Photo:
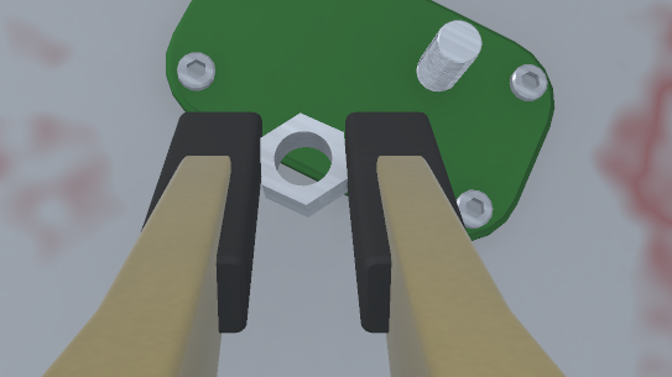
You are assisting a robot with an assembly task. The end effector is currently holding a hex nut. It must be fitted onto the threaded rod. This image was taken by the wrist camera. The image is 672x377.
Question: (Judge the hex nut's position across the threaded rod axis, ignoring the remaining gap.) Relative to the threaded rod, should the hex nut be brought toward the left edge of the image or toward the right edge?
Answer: It should be brought toward the right edge.
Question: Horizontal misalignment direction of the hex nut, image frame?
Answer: left
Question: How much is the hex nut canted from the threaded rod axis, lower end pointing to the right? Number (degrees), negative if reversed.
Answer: 10
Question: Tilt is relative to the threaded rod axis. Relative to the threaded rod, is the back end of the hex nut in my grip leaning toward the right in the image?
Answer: No
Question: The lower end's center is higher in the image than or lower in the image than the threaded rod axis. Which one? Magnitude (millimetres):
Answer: Lower, 18.4 mm
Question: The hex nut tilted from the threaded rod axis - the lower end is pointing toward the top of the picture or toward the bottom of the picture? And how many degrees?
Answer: Down, 6°
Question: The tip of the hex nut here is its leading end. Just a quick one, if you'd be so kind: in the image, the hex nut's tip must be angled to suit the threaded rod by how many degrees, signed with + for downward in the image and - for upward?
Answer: -6°
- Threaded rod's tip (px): x=460, y=41
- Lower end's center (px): x=305, y=173
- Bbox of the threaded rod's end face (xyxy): [437, 19, 482, 62]
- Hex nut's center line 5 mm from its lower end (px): x=303, y=158
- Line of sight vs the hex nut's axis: 19°
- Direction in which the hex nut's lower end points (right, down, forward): [0.05, 0.35, 0.94]
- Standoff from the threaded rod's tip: 2.4 mm
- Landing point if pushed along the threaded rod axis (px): x=303, y=177
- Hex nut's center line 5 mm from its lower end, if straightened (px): x=310, y=162
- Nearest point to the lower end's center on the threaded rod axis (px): x=465, y=34
